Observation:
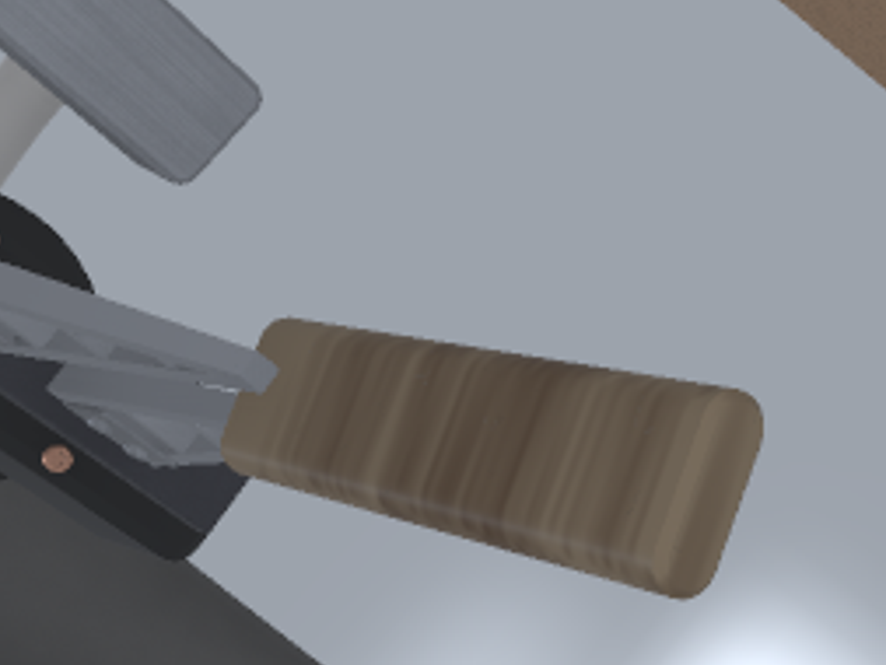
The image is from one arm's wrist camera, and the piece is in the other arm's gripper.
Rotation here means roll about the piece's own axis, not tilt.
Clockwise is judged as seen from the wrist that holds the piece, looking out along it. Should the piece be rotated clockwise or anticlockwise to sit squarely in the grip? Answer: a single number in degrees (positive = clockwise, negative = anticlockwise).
-16
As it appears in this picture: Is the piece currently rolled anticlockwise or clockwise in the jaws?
Anticlockwise
